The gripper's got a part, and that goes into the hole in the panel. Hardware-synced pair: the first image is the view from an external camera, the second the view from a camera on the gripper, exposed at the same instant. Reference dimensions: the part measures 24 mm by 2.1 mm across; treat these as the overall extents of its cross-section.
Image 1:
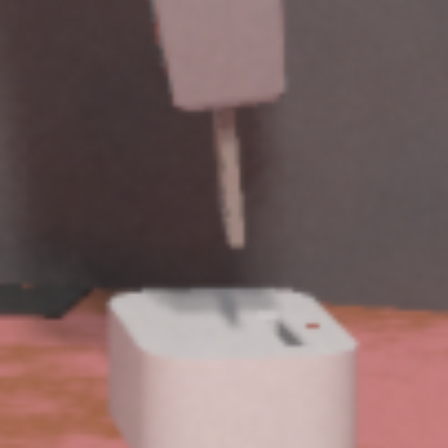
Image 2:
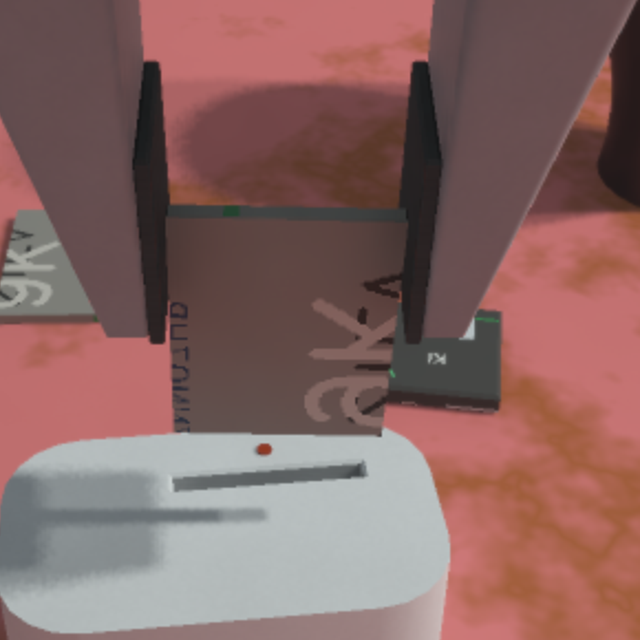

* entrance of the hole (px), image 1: (282, 328)
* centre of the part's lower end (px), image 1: (232, 231)
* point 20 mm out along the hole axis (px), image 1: (284, 197)
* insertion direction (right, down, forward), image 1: [-0.02, 0.99, 0.15]
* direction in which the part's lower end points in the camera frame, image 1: [0.06, 0.98, 0.19]
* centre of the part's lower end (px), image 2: (277, 429)
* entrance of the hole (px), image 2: (268, 475)
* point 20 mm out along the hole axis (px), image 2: (267, 354)
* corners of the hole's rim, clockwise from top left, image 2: (172, 475), (360, 461), (364, 474), (173, 489)
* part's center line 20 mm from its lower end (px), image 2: (283, 301)
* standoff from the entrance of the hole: 15 mm
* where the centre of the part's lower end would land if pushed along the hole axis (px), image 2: (277, 518)
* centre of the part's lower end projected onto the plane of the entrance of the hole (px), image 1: (231, 330)
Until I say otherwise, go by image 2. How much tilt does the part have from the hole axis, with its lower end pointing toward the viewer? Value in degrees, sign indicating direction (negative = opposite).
-5
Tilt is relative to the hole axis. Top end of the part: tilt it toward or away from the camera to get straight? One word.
away
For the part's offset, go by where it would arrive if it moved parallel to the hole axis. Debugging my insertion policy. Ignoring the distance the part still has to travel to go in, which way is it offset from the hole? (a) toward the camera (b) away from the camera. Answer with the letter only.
a
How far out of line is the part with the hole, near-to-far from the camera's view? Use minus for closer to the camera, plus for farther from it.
-8 mm
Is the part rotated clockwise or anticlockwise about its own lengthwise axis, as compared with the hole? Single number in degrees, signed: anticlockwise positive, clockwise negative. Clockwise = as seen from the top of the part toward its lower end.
-6
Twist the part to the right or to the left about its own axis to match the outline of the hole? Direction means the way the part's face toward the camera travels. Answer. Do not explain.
right
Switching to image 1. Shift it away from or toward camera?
Away
